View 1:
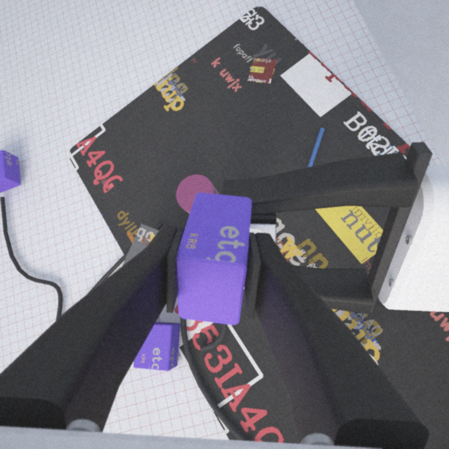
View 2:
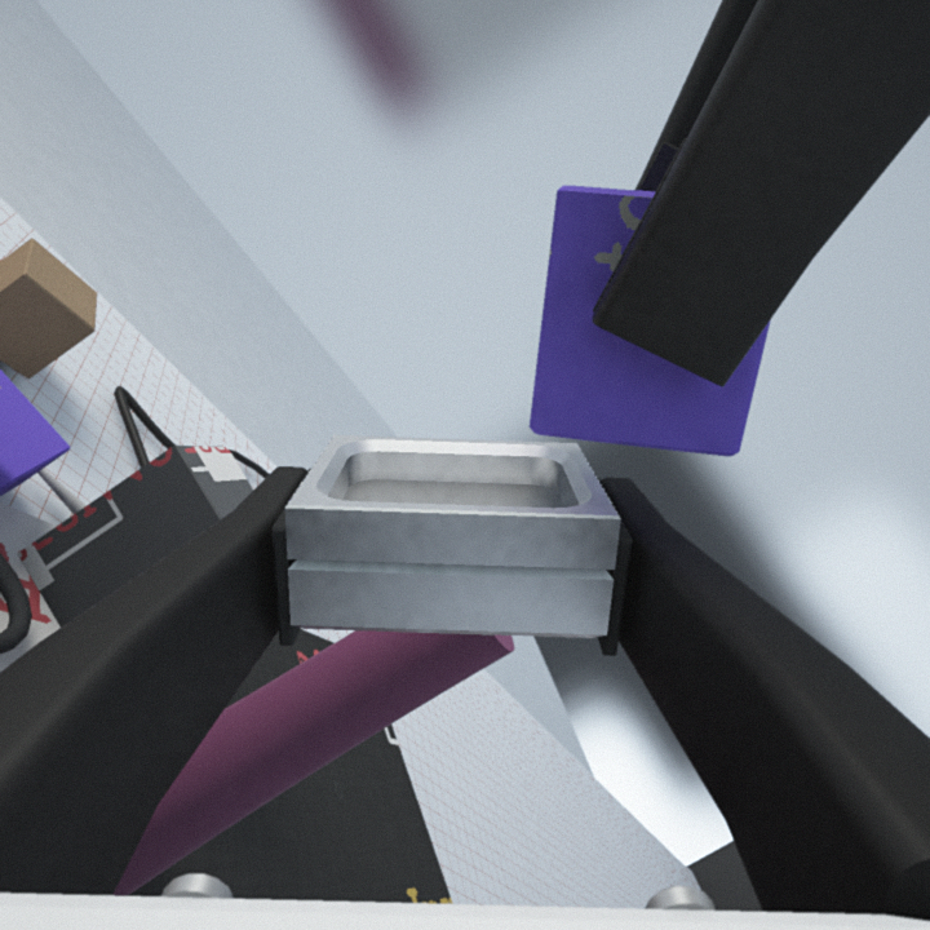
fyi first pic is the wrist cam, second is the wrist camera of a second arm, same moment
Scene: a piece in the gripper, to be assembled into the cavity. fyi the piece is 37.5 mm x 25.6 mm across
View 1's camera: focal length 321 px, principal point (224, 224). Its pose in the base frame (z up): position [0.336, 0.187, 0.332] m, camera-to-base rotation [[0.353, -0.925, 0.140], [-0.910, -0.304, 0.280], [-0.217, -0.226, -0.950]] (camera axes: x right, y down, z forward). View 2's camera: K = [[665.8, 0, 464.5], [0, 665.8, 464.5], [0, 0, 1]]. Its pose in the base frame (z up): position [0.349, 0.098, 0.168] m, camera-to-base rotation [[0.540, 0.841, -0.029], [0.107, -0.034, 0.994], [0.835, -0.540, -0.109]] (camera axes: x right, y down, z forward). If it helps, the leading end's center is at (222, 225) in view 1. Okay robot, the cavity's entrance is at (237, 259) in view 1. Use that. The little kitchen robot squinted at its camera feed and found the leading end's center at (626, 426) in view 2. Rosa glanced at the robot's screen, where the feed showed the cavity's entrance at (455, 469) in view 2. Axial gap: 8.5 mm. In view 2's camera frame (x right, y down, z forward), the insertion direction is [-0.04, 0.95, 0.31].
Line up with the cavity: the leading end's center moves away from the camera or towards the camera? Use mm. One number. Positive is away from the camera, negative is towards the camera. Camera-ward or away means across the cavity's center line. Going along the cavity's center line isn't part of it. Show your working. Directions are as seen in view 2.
View 2: leading end at (626, 426), cavity at (455, 469)
View 1: leading end at (222, 225), cavity at (237, 259)
Let g be the gap along the axis, d the offset away from view 2's camera, and s the offset to the right in view 2
s ≈ 32.3 mm
In view 2 it looks 9.4 mm out along the axis: 0.95 g + 0.32 d - 0.04 s = 9.4
In view 1 it looks -9.7 mm across the axis (right is positive): -1.0 d - 0.03 s = -9.7
Solving: g = 8.3 mm, d = 8.7 mm
=> -8.7

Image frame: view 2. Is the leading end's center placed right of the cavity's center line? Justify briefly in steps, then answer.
Leading end at (626, 426), cavity at (455, 469)
Gap along the axis ≈ 8.5 mm
Pushed straight in, it lands at (621, 467)
Its miss has a component of 166.0 px right
Scale that way ≈ 5.14 px/mm
Offset = 166.0 / 5.14 = 32.3 mm
=> Yes

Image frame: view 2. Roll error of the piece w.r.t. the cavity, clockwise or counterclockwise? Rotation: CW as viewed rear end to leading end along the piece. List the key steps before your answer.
Across its leading end, its midline runs from (535, 416) to (720, 437)
Matched to the cavity, that would run from (535, 420) to (716, 433)
So it's rolled about 8° clockwise
=> Clockwise

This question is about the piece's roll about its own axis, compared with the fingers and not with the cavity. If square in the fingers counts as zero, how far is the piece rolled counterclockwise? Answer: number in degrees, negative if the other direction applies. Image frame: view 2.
1

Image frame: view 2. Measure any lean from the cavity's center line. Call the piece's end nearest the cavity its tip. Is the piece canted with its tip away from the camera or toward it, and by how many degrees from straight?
Tip away from the camera, 2°

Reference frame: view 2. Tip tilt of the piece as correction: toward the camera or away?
As correction, the tip should be tilted 2° toward the camera.

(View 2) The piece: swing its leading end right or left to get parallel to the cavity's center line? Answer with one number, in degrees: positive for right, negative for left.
3

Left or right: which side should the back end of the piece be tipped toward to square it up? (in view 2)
Left
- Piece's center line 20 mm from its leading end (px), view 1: (216, 255)
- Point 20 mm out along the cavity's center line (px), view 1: (232, 287)
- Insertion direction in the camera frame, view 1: [0.15, -0.66, 0.73]
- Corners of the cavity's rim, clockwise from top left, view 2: (352, 441), (559, 448), (585, 504), (321, 495)
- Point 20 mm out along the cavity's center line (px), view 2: (458, 365)
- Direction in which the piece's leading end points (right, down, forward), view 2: [-0.08, 0.93, 0.35]
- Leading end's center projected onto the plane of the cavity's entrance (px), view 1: (224, 214)

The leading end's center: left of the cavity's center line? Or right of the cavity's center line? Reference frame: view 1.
Left

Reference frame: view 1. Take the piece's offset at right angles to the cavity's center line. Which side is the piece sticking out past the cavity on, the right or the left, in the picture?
left
